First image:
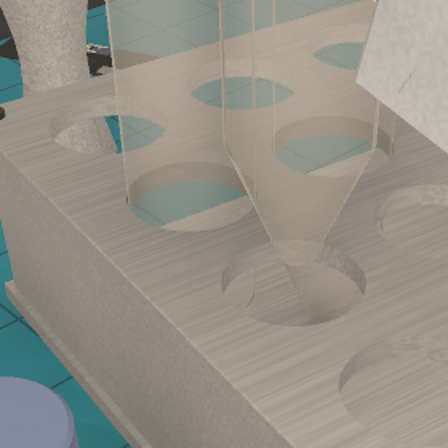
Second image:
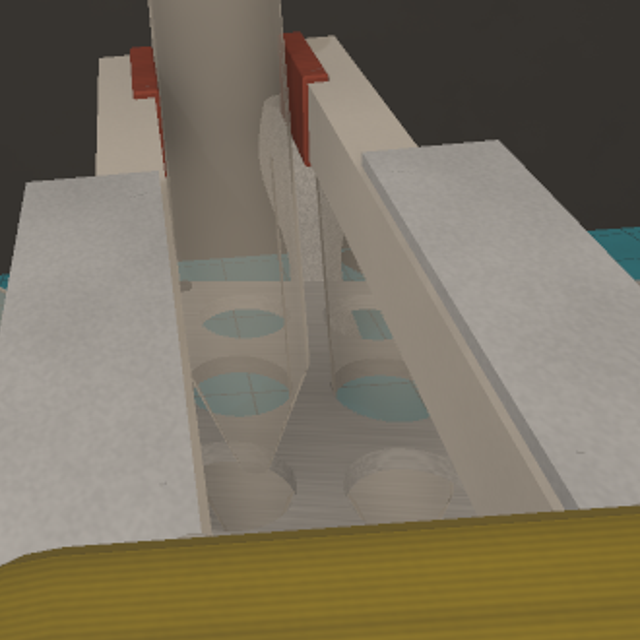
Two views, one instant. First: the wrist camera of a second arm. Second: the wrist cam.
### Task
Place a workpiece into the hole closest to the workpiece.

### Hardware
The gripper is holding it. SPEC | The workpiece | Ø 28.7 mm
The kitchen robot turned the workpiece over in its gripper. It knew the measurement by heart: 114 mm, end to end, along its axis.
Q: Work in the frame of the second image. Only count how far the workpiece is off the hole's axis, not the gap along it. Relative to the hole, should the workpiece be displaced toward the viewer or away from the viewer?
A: Toward the viewer
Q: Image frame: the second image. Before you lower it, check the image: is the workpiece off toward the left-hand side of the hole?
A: No
